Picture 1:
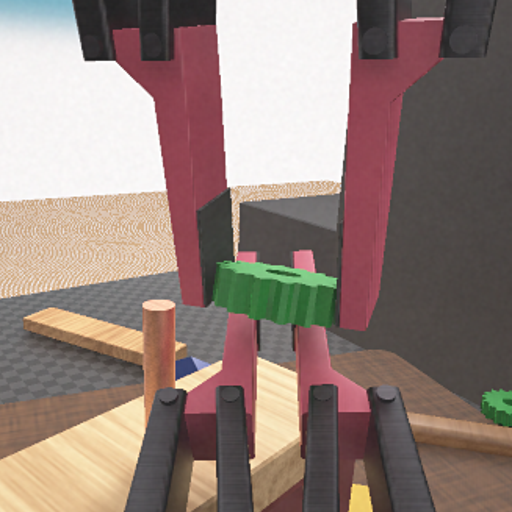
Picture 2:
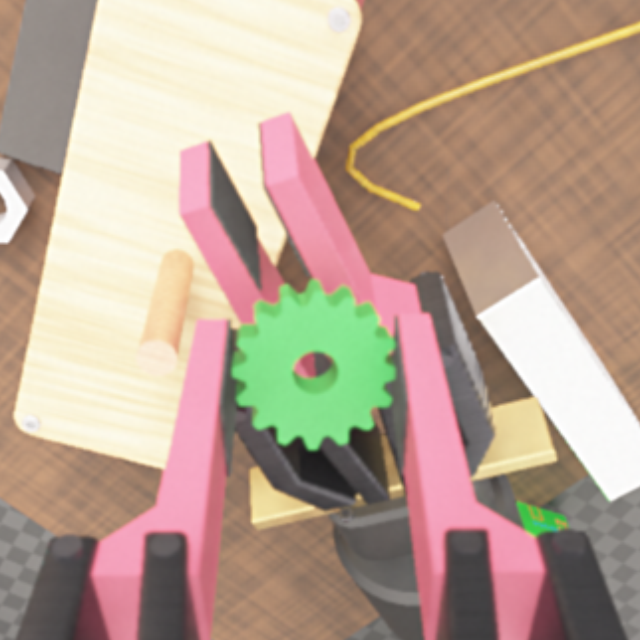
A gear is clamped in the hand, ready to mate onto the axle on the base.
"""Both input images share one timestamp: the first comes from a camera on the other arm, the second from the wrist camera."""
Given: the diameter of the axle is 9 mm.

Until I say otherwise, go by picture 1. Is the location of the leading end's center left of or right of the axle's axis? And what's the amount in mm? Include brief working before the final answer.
Leading end at [277, 310], axle at [158, 304]
Gap along the axis ≈ 4.1 mm
Pushed straight on, it lands at [276, 324]
Its miss has a component of 117.9 px right
Scale that way ≈ 3.69 px/mm
Offset = 117.9 / 3.69 = 32.0 mm
=> Right, 32.0 mm

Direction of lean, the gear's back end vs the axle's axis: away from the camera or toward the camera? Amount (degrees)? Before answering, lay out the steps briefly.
Leading end at [277, 310]
10 mm back along its center line: [283, 272]
If it were straight, that would be at [279, 273]
The difference has a component of 2.0 px away from the camera
At about 1.24 px/mm, that's 2.0 / 1.24 = 1.6 mm
Its back end leans asin(1.6 / 10) = 9° that way, so its leading end points toward the camera
=> Away, 9°

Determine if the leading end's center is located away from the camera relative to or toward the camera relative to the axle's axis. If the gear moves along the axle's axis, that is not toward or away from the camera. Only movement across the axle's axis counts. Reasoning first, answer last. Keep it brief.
Picture 1: leading end at [277, 310], axle at [158, 304]
Picture 2: leading end at [312, 357], axle at [156, 358]
Let g be the gap along the axis, d the offset away from picture 1's camera, and s the offset to the right in picture 1
s ≈ 31.9 mm
In picture 1 it looks -1.7 mm out along the axis: 0.93 g + 0.35 d - 0.04 s = -1.7
In picture 2 it looks -7.5 mm out along the axis: 0.51 g - 0.65 d - 0.55 s = -7.5
Solving: g = 4.1 mm, d = -12.2 mm
=> Toward
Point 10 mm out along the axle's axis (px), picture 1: [158, 270]
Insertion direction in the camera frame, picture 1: [-0.05, 0.94, 0.34]
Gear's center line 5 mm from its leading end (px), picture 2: [313, 365]
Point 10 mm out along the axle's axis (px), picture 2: [151, 382]
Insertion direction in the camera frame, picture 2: [0.00, -0.53, 0.85]
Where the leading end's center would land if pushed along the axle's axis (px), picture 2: [311, 348]

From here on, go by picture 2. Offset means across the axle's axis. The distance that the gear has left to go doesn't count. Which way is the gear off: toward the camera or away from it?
Toward the camera, 5.7 mm.

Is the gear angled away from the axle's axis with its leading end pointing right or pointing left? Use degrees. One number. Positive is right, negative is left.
-1

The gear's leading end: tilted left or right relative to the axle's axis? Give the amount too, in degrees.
Left, 1°

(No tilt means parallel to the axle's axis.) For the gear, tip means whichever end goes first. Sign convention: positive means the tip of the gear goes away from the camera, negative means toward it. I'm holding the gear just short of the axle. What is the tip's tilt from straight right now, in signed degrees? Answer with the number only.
11

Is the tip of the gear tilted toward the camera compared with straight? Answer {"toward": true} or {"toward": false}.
{"toward": false}
